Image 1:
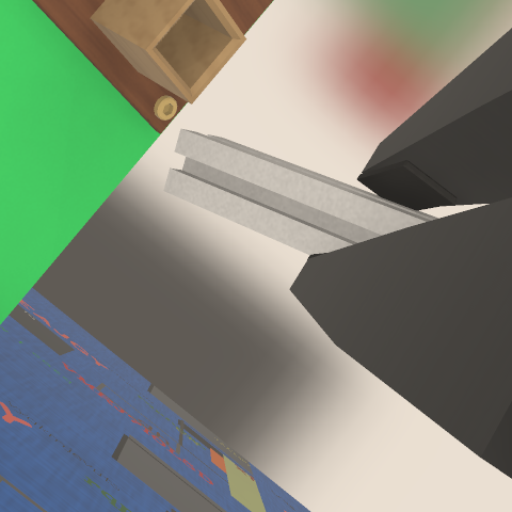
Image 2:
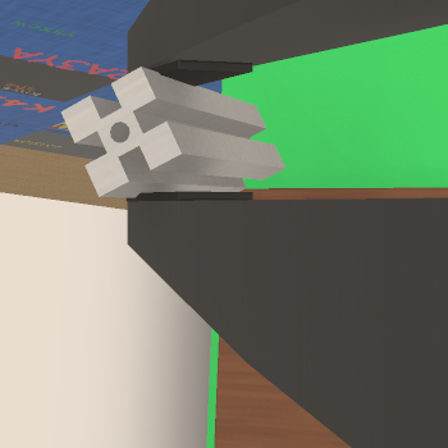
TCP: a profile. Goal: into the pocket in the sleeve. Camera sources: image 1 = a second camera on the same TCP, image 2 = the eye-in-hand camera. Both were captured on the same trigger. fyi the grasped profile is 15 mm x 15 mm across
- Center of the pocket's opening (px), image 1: (198, 44)
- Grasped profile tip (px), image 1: (193, 163)
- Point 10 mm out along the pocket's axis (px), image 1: (226, 59)
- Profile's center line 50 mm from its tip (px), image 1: (361, 231)
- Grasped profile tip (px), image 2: (239, 152)
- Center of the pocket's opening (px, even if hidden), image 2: (331, 248)
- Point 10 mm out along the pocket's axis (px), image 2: (322, 242)
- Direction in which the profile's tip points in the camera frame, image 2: [0.39, 0.00, 0.92]
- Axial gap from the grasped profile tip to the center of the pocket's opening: 3.7 mm
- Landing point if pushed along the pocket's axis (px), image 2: (243, 156)
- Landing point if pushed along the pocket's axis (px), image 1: (184, 157)

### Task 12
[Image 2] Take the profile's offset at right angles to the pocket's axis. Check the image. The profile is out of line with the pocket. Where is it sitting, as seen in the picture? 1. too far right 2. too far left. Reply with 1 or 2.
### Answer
2

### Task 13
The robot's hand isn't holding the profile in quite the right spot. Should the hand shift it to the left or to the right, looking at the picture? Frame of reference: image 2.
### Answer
It should shift it to the right.

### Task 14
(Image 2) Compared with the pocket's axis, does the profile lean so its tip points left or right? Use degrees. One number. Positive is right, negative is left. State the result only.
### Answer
1

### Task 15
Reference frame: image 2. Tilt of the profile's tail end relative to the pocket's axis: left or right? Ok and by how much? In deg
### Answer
Left, 1°

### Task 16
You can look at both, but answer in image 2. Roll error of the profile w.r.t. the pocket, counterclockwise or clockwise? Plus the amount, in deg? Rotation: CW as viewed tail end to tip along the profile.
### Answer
Counterclockwise, 26°

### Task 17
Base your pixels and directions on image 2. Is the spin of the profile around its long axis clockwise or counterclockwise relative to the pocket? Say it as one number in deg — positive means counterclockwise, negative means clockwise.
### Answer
26

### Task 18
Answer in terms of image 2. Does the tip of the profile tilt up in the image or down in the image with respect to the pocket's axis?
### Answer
Up

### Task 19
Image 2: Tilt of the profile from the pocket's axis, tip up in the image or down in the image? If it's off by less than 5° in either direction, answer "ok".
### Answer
Up

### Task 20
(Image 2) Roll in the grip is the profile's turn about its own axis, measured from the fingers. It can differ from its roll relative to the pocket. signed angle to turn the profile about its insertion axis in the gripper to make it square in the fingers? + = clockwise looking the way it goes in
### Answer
+26°

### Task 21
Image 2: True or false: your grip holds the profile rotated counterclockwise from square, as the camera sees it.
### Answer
True

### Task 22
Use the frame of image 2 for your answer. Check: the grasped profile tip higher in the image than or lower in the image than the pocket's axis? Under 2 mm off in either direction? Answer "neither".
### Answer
Higher

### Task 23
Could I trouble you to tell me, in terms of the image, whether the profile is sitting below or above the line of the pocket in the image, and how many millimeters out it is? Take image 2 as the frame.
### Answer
Above, 21.2 mm

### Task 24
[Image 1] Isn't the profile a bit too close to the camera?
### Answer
No
